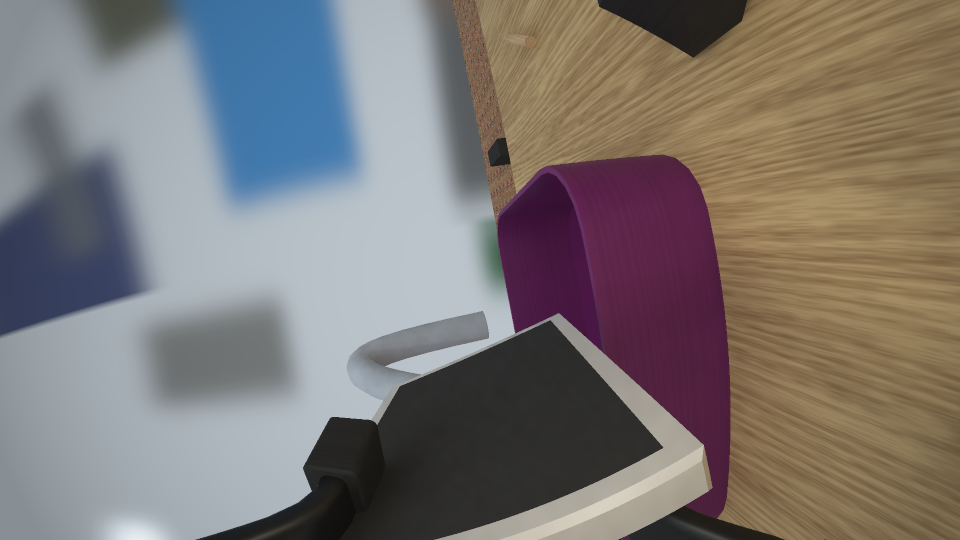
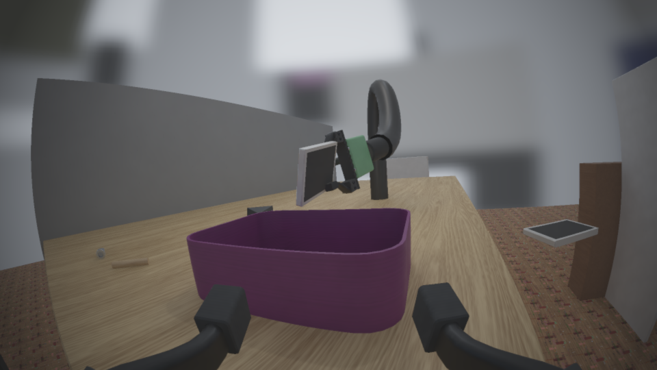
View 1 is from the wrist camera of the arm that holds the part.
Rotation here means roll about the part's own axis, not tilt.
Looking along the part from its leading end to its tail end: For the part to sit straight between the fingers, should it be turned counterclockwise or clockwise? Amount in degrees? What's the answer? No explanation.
counterclockwise, 24°
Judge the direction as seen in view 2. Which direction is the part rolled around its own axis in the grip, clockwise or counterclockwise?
clockwise
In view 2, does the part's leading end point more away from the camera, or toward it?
toward
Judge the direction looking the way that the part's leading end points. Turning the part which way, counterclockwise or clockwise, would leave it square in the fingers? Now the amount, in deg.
clockwise, 24°
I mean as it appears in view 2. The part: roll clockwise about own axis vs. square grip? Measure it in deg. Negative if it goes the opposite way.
24
